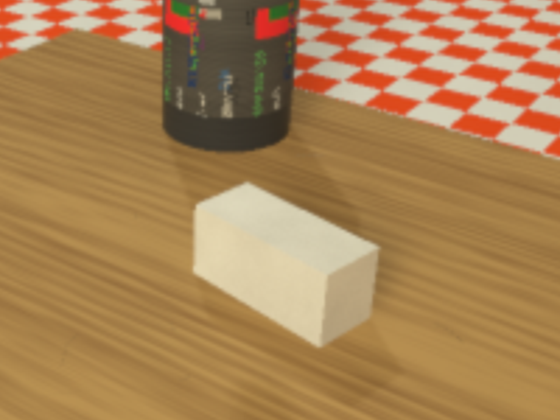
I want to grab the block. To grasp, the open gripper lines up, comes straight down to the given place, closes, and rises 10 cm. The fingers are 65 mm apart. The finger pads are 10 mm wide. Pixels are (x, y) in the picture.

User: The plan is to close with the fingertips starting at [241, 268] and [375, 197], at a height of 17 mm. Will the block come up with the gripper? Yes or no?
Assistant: Yes
